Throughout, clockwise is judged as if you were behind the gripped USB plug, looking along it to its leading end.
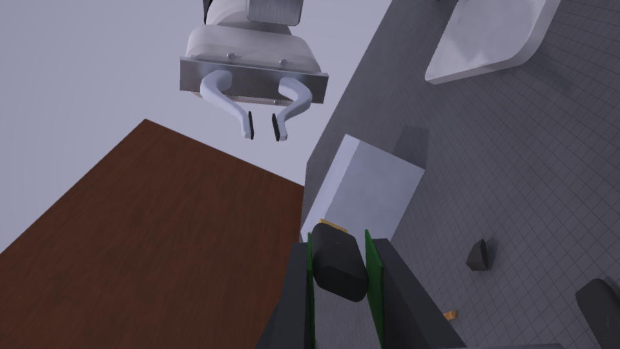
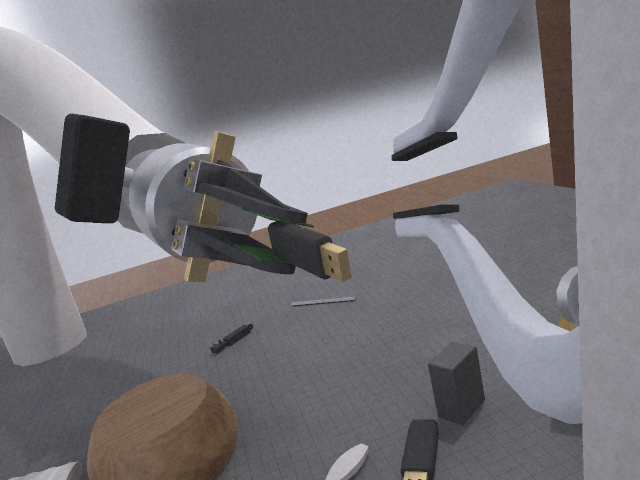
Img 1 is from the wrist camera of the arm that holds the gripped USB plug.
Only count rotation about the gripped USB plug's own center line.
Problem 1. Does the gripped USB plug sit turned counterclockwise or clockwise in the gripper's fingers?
clockwise

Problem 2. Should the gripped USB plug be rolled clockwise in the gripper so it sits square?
no
